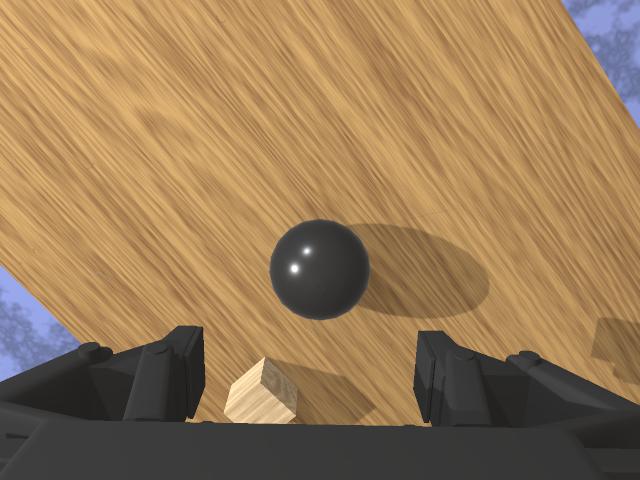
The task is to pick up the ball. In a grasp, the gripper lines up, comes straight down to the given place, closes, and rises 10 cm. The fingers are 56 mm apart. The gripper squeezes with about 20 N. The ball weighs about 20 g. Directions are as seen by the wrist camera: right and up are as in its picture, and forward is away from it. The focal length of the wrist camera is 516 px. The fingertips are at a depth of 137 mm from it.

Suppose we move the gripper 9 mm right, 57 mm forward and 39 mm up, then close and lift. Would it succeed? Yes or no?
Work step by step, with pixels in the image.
Open fingertips: (262, 218) and (411, 221)
Their height above the table: 24 mm
Way in: clear.
The fingers overlap it by 11 mm from their tips.
They meet a corner or a slope.
That's too steep for friction to hold.
Answer: No

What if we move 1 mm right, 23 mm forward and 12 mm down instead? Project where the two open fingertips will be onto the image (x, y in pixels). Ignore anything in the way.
(225, 378) and (406, 382)

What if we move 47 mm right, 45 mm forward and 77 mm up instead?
(366, 107) and (524, 111)

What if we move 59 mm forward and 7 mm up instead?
(239, 303) and (386, 306)

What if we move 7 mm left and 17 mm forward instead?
(194, 343) and (381, 346)

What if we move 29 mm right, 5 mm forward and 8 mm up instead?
(315, 324) and (517, 328)

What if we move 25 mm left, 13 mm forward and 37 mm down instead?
(129, 474) and (322, 477)

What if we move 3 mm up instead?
(203, 345) and (413, 349)

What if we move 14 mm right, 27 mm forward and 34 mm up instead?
(268, 229) and (443, 233)
